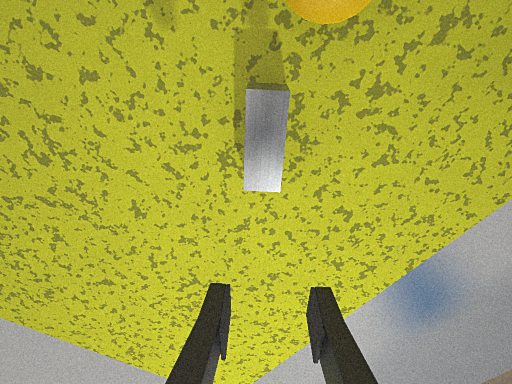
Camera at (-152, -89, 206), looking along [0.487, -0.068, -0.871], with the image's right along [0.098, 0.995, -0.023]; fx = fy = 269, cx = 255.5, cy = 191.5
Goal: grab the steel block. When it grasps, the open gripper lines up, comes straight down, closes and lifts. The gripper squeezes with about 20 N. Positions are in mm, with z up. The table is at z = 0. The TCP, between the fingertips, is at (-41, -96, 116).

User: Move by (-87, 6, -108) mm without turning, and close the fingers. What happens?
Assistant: It's held firmly, and lifts cleanly.

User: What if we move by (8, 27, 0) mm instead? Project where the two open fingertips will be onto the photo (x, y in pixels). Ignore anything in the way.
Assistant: (285, 305) and (361, 308)

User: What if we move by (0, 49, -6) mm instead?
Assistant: (328, 283) and (405, 286)

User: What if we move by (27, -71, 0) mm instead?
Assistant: (112, 336) and (179, 338)

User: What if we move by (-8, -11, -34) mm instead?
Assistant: (216, 241) and (280, 243)

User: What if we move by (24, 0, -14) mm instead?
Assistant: (239, 305) and (304, 307)

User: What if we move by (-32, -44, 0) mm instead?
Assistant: (123, 254) and (207, 256)

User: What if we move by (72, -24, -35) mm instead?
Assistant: (217, 325) and (268, 327)

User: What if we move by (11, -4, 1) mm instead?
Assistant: (225, 314) and (299, 317)
